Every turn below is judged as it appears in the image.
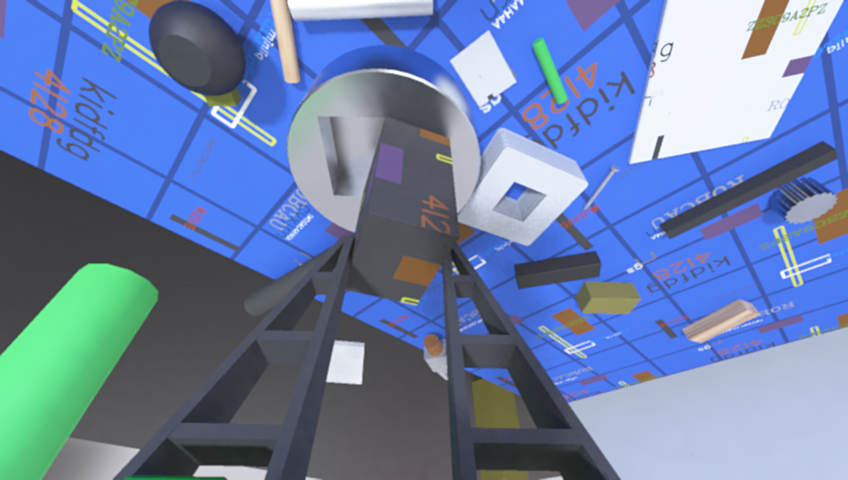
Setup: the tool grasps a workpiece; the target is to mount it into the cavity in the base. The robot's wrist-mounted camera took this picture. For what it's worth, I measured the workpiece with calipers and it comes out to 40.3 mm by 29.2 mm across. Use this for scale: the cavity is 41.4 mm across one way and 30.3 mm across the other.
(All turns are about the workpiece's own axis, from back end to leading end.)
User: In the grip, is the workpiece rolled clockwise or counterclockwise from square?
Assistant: Clockwise
